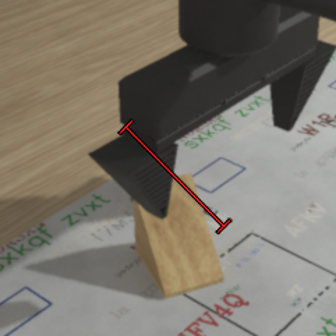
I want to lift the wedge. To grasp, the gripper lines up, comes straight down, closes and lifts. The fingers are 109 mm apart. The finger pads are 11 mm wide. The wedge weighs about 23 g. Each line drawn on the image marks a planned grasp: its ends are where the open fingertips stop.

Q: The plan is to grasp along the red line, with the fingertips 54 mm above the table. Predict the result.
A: The fingers miss it, and close on air.
